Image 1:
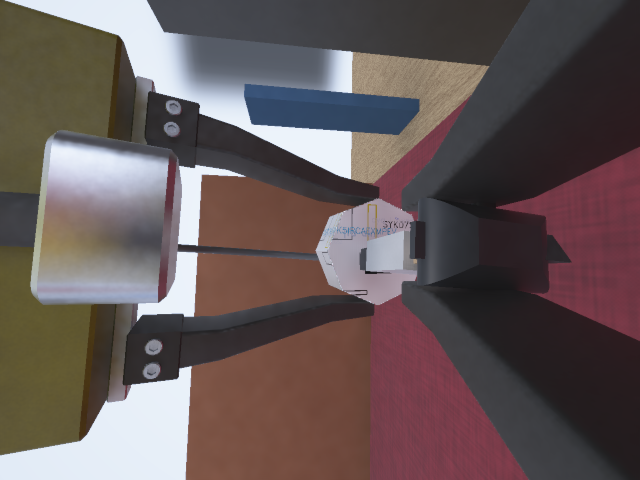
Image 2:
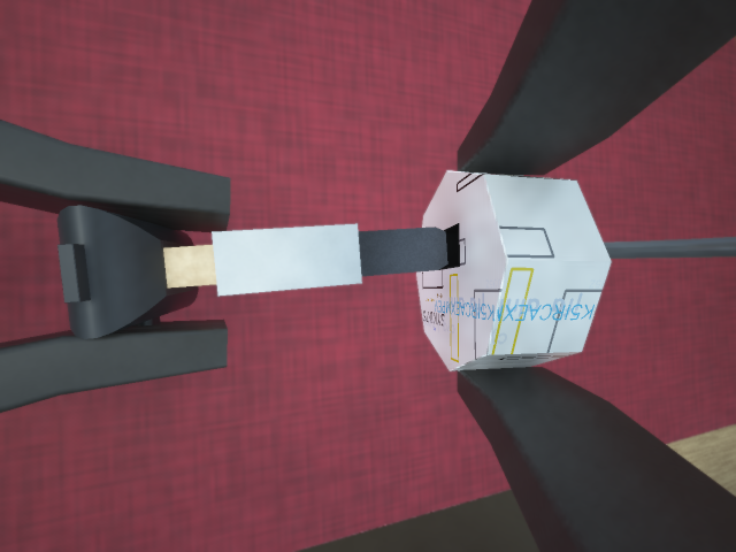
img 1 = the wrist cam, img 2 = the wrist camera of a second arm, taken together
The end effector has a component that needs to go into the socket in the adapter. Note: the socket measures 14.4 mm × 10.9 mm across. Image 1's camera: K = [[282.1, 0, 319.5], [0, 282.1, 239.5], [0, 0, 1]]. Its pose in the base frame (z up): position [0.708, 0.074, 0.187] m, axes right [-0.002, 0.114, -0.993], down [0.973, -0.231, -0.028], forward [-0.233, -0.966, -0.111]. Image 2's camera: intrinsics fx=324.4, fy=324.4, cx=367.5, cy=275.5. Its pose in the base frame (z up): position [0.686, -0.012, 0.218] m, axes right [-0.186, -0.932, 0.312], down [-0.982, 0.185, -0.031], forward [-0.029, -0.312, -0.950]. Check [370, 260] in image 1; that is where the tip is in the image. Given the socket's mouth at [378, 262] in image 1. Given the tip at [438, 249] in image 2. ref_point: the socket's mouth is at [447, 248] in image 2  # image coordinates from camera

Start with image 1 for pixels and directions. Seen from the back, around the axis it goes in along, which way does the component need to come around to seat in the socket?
Counterclockwise
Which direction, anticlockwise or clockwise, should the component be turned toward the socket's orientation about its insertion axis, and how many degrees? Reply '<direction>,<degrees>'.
anticlockwise,4.7
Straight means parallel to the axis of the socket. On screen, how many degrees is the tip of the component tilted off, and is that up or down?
5.2°, down
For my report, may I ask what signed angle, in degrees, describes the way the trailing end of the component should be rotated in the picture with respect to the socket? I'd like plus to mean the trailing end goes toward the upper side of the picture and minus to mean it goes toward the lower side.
-5.2°
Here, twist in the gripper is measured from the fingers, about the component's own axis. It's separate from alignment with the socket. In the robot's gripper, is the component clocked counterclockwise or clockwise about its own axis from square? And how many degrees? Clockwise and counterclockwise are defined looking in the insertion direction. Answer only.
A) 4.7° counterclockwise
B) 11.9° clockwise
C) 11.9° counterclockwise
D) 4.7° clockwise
D
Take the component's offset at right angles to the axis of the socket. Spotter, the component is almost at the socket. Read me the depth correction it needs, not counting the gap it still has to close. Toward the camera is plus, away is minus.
-6.7 mm
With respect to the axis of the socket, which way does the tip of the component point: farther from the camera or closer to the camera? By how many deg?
farther, 0.6°
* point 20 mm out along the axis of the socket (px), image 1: [399, 265]
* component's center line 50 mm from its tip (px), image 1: [441, 252]
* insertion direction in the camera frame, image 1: [-0.26, 0.03, 0.97]
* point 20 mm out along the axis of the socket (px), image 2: [374, 246]
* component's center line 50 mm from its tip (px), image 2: [220, 264]
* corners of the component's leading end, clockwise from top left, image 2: [429, 235], [445, 231], [447, 264], [431, 264]
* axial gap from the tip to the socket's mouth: 5.4 mm
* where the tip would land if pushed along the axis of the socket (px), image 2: [458, 249]
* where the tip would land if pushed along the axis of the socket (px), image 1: [366, 260]
